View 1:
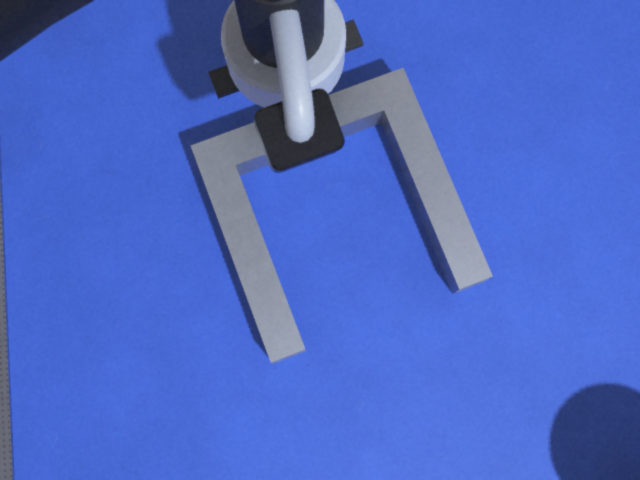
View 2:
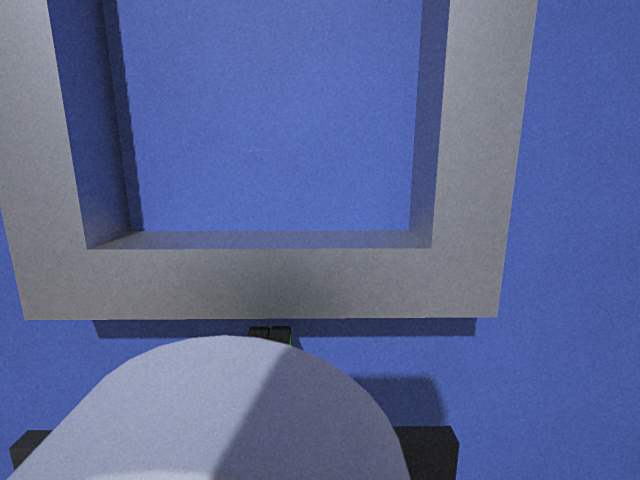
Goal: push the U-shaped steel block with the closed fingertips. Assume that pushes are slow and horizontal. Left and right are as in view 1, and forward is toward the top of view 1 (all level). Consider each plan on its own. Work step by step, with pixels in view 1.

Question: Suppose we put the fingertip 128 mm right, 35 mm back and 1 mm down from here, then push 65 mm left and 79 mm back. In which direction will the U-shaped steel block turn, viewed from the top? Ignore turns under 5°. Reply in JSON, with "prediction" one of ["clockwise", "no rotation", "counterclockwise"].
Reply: Center of mass: (329, 191)
Path: (481, 142) to (385, 260)
Looking along the push, its line passes 56 mm left of the center of mass.
Pushing on the left turns it clockwise.
Answer: {"prediction": "clockwise"}

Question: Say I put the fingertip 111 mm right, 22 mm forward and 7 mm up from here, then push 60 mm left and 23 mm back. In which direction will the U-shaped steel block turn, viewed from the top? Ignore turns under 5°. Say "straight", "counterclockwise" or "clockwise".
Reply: Center of mass: (329, 191)
Path: (456, 56) to (367, 89)
Looking along the push, its line passes 56 mm right of the center of mass.
Pushing on the right turns it counterclockwise.
Answer: counterclockwise

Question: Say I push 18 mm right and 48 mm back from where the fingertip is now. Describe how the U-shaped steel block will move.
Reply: Center of mass: (329, 191)
Path: (289, 92) to (317, 160)
The line of the push goes through the center of mass.
That leaves almost no lever to turn it.
Answer: It slides along with almost no turn.

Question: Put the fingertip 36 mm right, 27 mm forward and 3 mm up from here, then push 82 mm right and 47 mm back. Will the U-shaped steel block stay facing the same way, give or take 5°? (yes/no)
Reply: Center of mass: (329, 191)
Path: (343, 52) to (466, 119)
Looking along the push, its line passes 89 mm left of the center of mass.
Pushing on the left turns it clockwise.
Answer: no

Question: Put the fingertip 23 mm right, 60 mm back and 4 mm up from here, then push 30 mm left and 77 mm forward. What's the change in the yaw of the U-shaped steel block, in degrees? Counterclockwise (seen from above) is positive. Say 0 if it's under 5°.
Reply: Center of mass: (329, 191)
Path: (324, 176) to (280, 66)
The line of the push goes through the center of mass.
That leaves almost no lever to turn it.
Answer: 0
